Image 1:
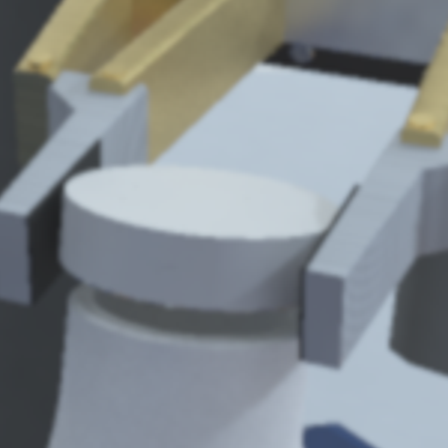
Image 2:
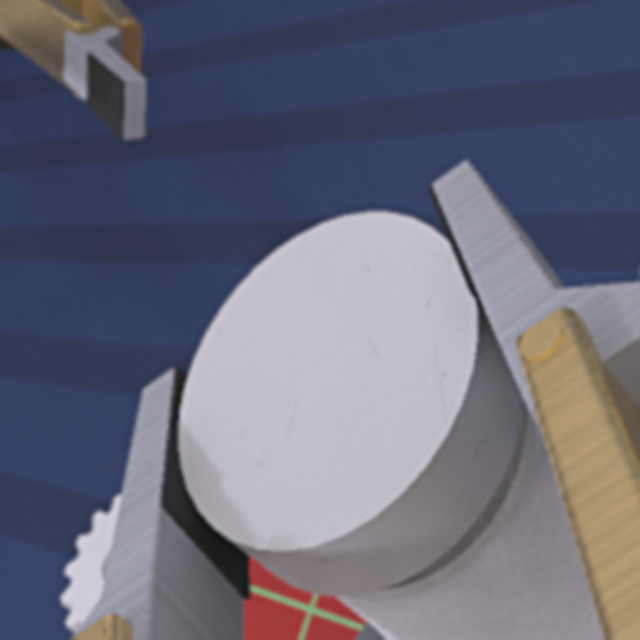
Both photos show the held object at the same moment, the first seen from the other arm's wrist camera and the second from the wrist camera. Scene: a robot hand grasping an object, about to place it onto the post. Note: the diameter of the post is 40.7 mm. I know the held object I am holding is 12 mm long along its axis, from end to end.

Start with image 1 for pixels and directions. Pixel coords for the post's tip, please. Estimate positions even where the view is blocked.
[192, 303]

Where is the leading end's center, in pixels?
[196, 268]

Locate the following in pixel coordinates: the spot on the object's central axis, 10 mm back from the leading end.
[202, 210]

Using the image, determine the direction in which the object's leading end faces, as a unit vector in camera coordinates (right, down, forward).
[-0.09, 0.96, 0.25]

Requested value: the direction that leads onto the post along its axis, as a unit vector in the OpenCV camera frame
[-0.09, 0.96, 0.25]

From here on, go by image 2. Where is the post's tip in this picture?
[393, 432]

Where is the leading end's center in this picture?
[368, 410]

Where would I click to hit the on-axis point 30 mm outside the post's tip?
[263, 310]

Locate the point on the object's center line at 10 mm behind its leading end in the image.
[326, 370]

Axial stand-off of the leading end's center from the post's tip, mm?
6.0 mm

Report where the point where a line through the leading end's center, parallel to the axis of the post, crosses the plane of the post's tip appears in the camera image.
[393, 433]

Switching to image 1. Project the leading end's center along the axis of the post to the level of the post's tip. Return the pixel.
[193, 303]

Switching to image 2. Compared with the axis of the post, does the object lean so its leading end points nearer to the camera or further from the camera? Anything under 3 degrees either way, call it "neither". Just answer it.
neither
